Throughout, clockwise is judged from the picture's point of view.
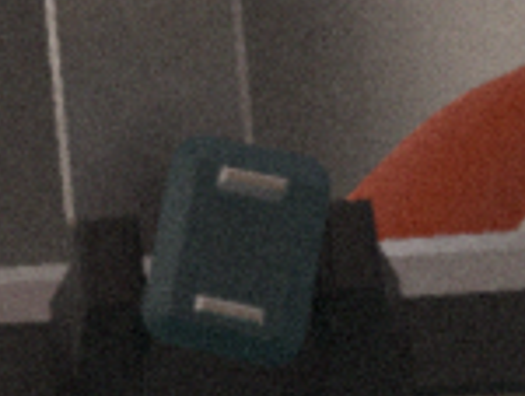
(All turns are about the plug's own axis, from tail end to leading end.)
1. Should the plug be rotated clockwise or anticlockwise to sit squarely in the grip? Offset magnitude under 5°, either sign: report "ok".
Anticlockwise
